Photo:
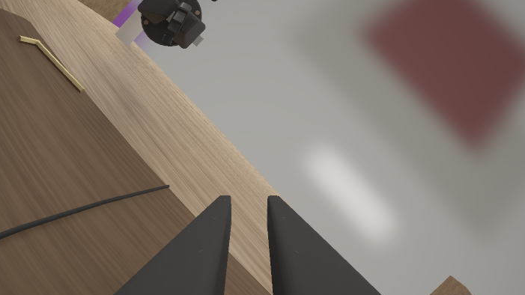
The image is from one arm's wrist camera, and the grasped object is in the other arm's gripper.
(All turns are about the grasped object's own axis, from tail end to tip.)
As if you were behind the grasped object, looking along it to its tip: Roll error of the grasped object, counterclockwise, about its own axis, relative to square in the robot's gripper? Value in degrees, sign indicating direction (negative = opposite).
-16

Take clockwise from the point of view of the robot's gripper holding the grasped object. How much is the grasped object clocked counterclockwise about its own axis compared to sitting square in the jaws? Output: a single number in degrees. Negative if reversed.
-16
